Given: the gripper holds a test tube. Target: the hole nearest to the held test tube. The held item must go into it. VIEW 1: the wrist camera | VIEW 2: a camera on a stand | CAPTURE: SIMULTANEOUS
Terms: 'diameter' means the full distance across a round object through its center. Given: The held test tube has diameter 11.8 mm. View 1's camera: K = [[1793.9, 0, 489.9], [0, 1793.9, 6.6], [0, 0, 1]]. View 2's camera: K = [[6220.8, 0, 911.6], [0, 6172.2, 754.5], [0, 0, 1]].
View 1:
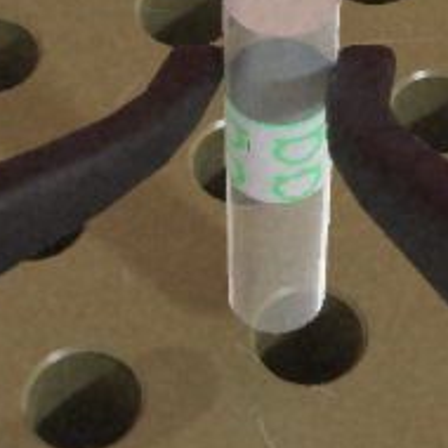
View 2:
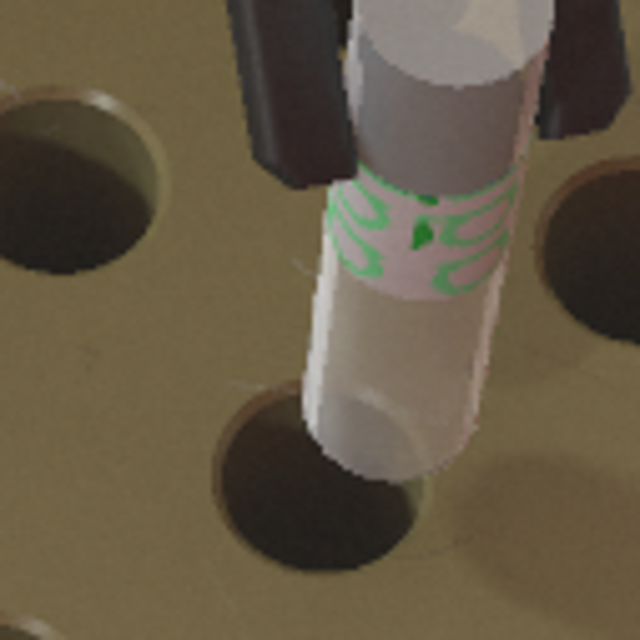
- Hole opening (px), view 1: (308, 333)
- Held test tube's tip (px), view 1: (276, 296)
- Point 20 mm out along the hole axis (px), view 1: (313, 245)
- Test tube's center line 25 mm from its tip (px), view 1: (278, 176)
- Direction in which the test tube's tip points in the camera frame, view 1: [-0.10, 0.66, 0.74]
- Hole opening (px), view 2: (322, 477)
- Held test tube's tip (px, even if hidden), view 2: (389, 409)
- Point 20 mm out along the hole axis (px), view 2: (339, 348)
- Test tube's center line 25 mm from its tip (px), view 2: (416, 240)
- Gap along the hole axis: 9 mm
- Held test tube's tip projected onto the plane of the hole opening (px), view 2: (381, 462)
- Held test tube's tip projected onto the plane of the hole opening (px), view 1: (275, 332)
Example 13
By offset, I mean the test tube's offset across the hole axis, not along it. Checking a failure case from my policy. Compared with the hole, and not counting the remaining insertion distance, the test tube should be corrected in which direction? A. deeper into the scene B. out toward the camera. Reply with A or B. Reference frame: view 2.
B
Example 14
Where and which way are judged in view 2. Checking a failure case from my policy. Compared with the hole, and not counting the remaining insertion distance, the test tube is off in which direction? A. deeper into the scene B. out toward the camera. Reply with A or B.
A
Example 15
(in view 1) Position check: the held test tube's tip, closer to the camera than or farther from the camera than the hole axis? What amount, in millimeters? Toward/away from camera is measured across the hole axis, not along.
0 mm
